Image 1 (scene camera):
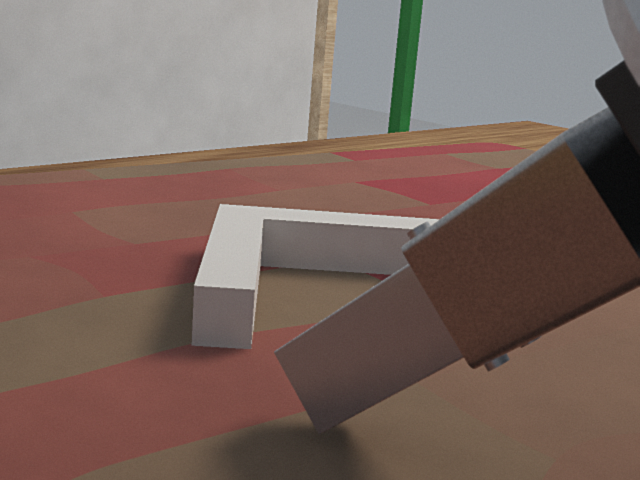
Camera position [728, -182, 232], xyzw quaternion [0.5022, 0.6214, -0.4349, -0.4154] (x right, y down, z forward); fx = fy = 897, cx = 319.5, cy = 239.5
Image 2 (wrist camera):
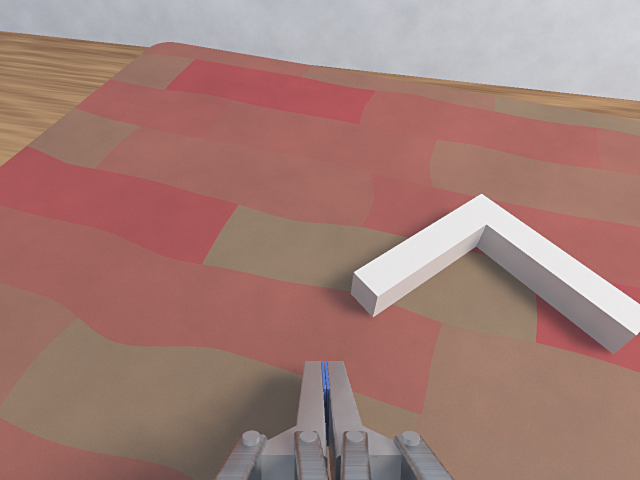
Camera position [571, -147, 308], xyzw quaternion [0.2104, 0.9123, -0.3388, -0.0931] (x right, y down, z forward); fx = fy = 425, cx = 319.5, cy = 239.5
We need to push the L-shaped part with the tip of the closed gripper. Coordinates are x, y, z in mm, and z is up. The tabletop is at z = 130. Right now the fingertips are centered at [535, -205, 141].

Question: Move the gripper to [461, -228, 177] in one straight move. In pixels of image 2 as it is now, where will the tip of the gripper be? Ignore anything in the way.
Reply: [458, 230]

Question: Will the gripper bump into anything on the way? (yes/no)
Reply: no

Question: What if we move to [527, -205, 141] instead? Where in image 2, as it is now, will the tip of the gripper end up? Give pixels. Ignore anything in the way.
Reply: [341, 378]

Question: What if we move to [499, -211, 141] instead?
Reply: [390, 339]

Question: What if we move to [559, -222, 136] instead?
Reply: [251, 379]
